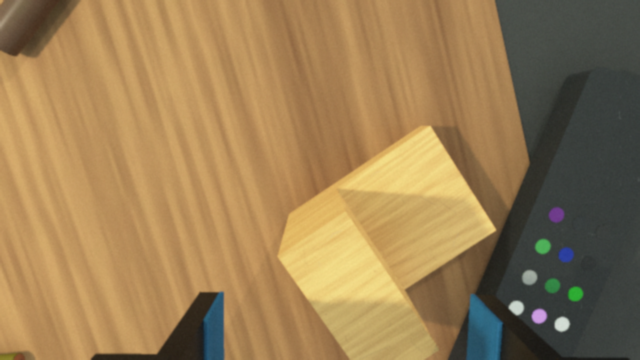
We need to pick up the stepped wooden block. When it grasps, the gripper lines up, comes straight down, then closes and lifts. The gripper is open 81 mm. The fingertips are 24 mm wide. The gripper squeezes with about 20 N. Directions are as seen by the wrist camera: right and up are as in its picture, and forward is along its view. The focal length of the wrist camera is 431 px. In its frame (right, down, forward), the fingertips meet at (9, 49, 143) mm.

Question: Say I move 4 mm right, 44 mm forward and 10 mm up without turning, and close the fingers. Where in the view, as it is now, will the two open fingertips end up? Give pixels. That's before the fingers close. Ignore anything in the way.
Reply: (255, 267) and (442, 270)

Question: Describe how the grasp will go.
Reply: It's held firmly, and lifts cleanly.
